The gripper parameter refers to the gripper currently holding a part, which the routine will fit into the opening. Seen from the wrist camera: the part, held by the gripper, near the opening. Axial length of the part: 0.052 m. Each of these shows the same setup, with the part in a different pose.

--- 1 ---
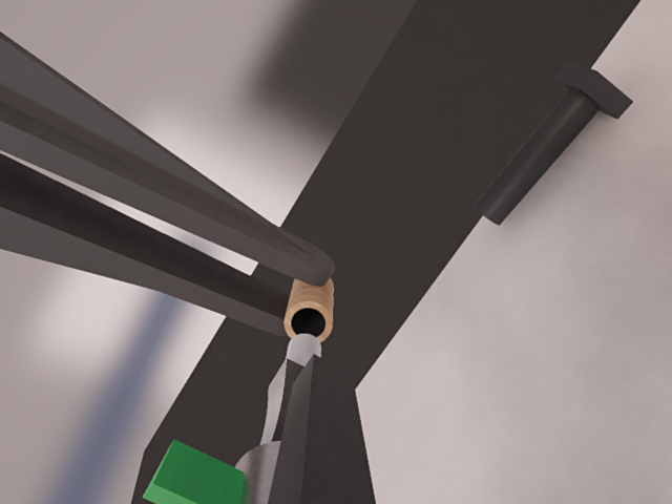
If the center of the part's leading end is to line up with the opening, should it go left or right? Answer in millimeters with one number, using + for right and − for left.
0.0
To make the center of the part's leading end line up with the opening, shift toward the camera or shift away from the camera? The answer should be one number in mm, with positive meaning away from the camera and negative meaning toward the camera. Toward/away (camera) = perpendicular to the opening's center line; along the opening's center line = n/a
-0.2
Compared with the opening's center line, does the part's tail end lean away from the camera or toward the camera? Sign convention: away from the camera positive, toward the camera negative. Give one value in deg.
0
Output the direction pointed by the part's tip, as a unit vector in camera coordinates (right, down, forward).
[0.01, -0.31, 0.95]

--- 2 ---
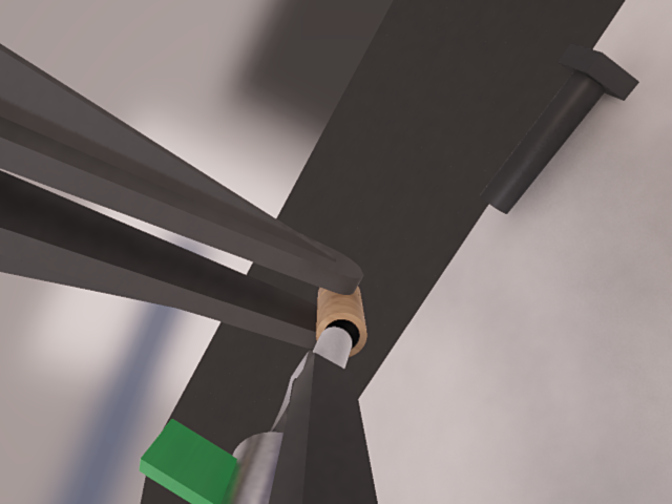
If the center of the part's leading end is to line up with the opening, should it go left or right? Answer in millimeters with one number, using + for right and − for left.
+1.4
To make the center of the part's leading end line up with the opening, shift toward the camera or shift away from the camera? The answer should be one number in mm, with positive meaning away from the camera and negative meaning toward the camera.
+2.2
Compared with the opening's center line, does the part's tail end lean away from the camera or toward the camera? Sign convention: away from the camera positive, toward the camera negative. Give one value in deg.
-1
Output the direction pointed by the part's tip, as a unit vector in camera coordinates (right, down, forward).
[0.19, -0.31, 0.93]

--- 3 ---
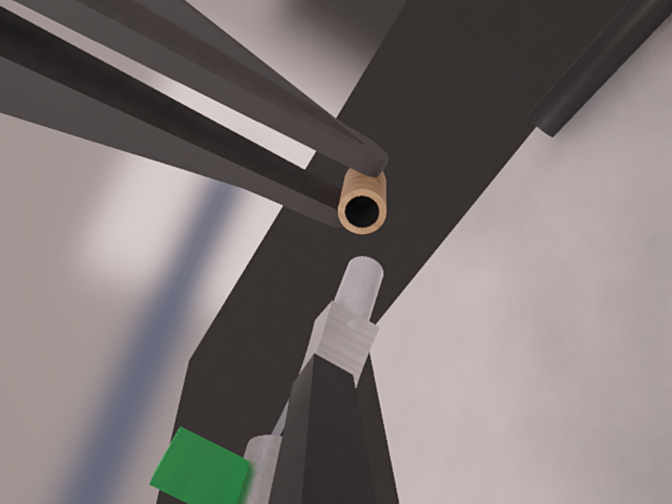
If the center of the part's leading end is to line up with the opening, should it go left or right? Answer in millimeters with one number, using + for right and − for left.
-1.8
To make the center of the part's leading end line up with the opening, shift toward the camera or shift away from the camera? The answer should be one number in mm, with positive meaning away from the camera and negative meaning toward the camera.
-1.9
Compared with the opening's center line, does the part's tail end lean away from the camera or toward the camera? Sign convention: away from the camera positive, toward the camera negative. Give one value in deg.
+18
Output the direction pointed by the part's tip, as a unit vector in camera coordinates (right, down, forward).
[0.28, -0.67, 0.69]

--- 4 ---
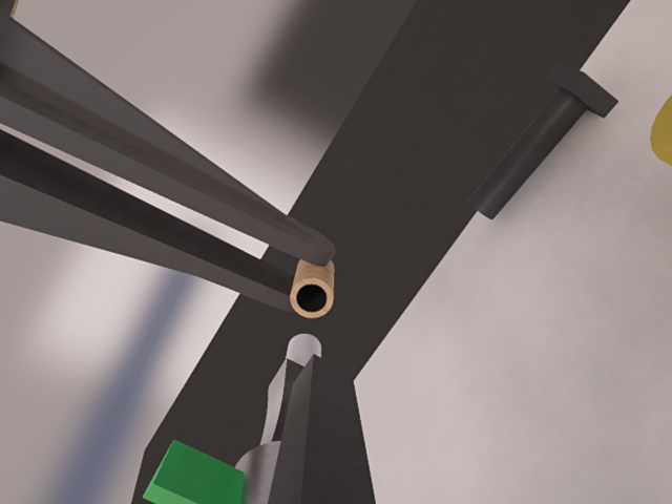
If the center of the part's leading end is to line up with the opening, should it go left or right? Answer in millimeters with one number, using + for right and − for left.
0.0
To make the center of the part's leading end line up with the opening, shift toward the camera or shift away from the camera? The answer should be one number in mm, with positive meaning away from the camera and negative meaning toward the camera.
0.0
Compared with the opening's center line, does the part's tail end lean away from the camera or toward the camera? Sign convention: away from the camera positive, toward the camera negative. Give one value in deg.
0
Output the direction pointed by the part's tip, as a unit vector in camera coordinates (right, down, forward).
[0.01, -0.31, 0.95]

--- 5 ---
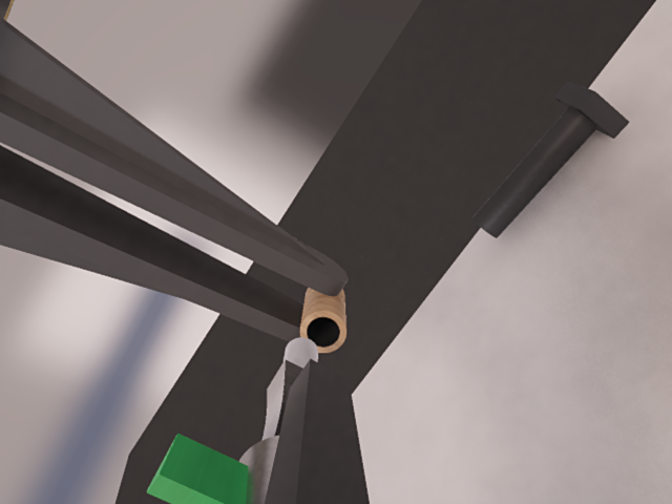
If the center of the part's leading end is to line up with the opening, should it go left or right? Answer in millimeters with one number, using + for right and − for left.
+4.6
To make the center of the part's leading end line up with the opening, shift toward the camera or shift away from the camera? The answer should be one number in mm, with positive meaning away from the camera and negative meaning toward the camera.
+2.4
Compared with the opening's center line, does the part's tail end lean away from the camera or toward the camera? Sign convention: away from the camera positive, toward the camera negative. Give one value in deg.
-2
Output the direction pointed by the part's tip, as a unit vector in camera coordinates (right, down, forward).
[-0.02, -0.26, 0.96]

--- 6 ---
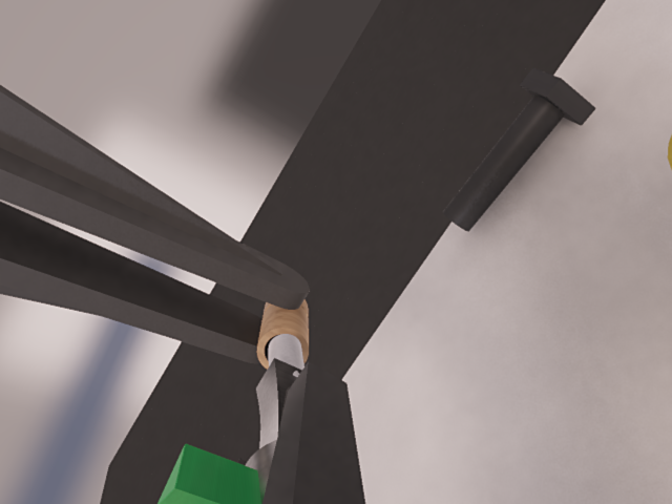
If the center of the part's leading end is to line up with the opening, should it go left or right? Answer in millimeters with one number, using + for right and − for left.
-0.4
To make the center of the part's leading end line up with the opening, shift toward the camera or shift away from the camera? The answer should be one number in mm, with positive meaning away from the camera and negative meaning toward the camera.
+2.4
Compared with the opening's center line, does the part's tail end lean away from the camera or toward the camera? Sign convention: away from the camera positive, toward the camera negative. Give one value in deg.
-1
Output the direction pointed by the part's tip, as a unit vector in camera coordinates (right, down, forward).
[-0.13, -0.29, 0.95]
